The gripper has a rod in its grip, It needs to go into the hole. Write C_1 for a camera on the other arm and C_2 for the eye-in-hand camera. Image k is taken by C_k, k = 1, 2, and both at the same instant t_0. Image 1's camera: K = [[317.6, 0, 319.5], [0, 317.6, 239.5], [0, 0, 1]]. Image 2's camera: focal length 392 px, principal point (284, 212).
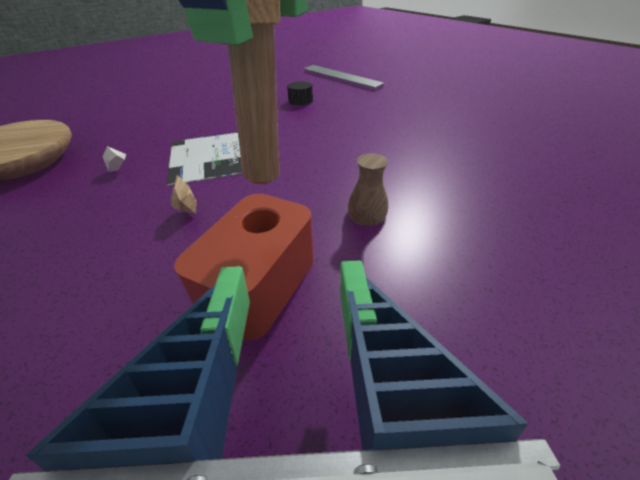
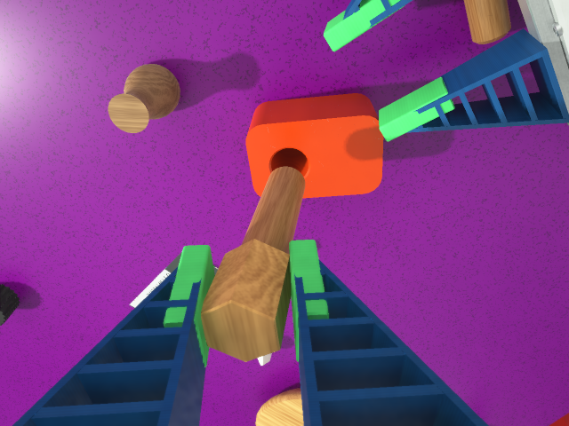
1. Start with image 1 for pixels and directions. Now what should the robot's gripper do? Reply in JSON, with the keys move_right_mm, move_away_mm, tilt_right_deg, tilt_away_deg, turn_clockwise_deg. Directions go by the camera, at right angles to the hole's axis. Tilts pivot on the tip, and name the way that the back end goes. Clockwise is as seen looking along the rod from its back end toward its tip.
{"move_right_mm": -4.5, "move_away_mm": 4.3, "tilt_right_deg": -5, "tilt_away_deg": -4, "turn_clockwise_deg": 0}
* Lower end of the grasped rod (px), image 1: (261, 177)
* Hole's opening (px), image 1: (260, 219)
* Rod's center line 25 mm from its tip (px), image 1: (257, 122)
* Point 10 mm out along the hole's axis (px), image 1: (256, 204)
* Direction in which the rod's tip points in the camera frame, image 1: [-0.04, 0.79, 0.61]
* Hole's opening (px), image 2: (289, 166)
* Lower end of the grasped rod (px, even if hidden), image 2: (287, 181)
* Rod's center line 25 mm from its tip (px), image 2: (278, 211)
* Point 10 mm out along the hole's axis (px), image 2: (289, 175)
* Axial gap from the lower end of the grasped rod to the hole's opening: 28 mm
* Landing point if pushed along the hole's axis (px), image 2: (289, 155)
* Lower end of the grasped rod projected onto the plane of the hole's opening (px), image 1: (269, 223)

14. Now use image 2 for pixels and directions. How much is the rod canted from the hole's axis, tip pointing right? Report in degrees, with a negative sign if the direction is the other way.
7

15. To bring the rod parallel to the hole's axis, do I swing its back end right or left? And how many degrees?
7 degrees right
